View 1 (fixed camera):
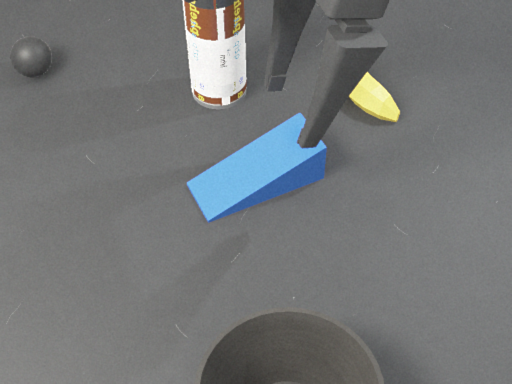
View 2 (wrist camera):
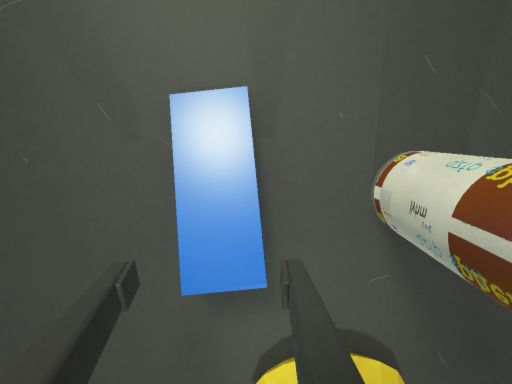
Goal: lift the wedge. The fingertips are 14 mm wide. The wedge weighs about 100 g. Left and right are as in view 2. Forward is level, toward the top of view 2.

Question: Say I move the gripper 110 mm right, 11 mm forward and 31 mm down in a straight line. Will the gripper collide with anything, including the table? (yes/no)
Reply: yes
